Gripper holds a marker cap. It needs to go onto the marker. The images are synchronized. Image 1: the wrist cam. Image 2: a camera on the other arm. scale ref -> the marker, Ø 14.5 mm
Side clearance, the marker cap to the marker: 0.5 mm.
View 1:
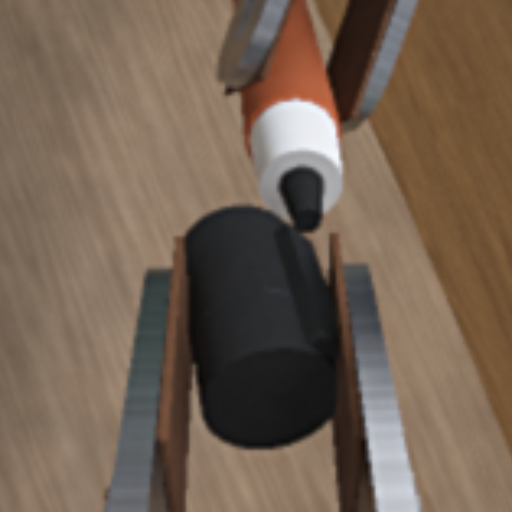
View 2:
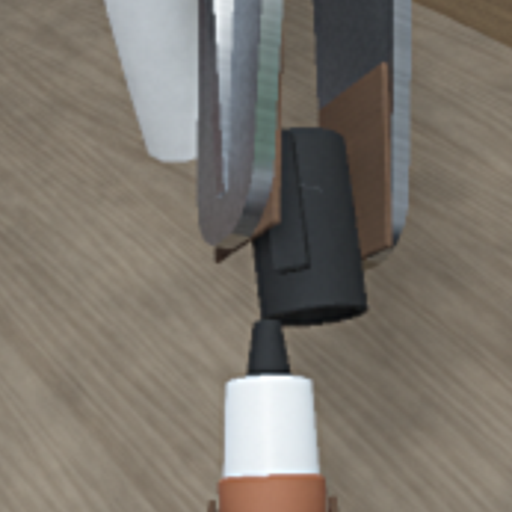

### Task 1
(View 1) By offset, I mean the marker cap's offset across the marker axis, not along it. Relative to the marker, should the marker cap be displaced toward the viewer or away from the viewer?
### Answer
Toward the viewer
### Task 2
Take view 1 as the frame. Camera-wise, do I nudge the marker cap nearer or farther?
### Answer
nearer
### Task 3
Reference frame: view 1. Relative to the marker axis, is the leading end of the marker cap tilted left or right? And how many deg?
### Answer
6° left
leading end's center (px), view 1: (236, 254)
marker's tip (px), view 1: (307, 221)
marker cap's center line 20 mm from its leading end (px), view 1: (258, 345)
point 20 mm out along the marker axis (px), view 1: (322, 310)
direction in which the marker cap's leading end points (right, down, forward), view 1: [-0.17, -0.64, 0.75]
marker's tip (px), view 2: (267, 322)
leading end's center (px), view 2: (314, 317)
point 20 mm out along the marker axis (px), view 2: (264, 202)
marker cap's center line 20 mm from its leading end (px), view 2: (300, 203)
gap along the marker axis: 2.6 mm
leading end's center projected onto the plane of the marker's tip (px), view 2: (315, 332)
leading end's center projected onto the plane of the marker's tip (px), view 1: (235, 243)
